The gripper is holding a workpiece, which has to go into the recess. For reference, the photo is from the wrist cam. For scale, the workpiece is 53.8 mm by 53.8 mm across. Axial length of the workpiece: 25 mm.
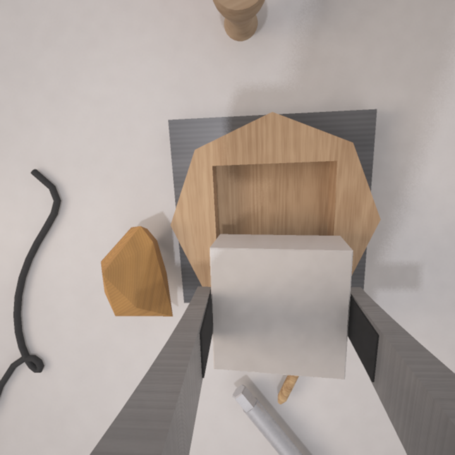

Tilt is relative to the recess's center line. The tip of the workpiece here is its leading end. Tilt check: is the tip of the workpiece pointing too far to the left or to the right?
right

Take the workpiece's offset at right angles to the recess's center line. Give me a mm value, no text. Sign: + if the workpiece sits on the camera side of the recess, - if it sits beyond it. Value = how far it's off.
-30.5

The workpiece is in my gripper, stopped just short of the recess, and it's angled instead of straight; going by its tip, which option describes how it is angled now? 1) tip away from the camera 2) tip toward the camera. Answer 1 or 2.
1
